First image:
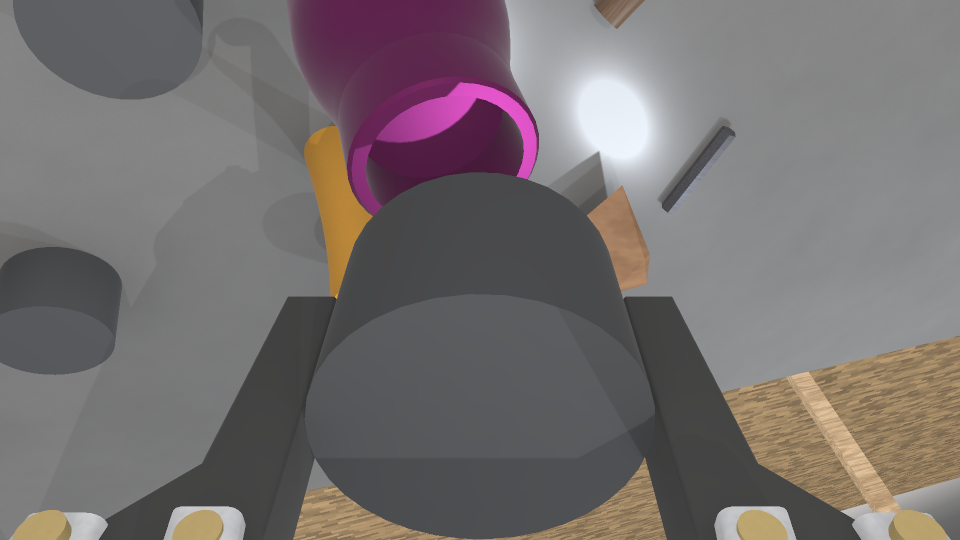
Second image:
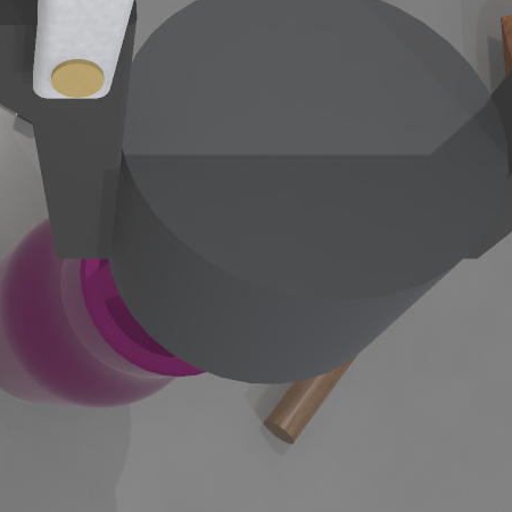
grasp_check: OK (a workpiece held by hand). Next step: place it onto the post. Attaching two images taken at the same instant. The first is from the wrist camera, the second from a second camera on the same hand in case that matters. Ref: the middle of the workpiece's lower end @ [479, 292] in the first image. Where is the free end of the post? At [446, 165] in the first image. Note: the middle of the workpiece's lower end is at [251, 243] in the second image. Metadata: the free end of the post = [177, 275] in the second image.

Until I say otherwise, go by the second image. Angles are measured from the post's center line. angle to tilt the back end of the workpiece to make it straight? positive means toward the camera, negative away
-8°

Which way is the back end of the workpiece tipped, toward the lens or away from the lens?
Toward the lens

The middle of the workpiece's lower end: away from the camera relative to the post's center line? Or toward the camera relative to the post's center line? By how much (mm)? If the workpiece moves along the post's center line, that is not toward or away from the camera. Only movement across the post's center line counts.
toward, 1.5 mm

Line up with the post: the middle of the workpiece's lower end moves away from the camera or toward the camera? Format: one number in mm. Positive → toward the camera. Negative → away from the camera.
-1.5
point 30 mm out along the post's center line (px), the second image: [252, 247]
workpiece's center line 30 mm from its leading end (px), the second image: [308, 125]
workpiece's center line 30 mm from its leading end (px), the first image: [479, 430]

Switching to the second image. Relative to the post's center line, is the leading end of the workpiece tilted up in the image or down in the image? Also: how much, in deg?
down, 20 deg
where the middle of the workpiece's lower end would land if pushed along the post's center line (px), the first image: [438, 166]
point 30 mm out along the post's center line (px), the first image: [485, 278]
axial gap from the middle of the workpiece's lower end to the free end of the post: 32.7 mm
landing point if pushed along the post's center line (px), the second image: [169, 274]
